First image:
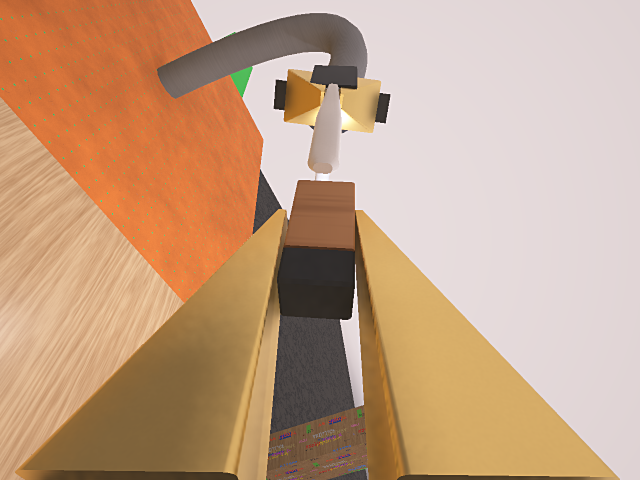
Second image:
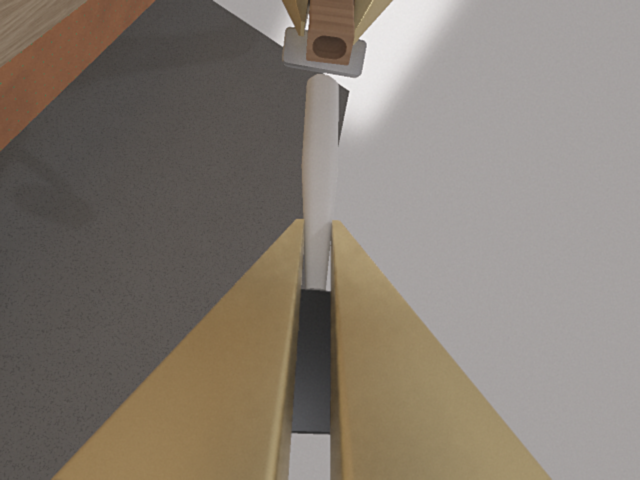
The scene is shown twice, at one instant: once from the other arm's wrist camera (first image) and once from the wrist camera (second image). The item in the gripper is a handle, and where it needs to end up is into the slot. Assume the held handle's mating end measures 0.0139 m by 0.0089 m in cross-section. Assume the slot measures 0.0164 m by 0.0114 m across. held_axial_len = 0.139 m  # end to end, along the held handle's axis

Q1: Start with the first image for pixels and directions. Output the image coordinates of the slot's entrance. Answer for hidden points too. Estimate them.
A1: (325, 199)
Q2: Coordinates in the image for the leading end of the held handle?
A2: (322, 168)
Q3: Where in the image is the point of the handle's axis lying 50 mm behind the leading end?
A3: (329, 119)
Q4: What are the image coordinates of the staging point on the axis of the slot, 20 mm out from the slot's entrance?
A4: (328, 172)
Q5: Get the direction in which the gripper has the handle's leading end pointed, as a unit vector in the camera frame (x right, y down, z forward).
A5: [-0.07, 0.66, -0.75]
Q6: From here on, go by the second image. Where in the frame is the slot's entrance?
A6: (329, 47)
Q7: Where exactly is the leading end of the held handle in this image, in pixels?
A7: (322, 79)
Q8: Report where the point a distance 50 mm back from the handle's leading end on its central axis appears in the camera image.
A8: (319, 167)
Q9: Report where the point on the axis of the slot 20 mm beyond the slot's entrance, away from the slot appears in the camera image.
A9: (328, 75)
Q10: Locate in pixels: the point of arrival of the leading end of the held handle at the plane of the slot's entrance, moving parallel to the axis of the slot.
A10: (323, 47)
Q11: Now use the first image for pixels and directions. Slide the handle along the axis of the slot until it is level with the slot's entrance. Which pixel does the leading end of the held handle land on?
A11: (318, 198)
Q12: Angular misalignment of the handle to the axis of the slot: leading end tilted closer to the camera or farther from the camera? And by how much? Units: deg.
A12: 0°
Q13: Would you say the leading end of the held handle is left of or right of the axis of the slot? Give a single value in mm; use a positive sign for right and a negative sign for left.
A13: -2.6
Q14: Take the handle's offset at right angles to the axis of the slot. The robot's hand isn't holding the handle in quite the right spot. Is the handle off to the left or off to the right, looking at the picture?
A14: It's off to the left.
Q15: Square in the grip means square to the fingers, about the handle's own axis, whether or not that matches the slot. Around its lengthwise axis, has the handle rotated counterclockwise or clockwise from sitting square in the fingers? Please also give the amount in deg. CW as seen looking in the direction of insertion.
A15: clockwise, 5°
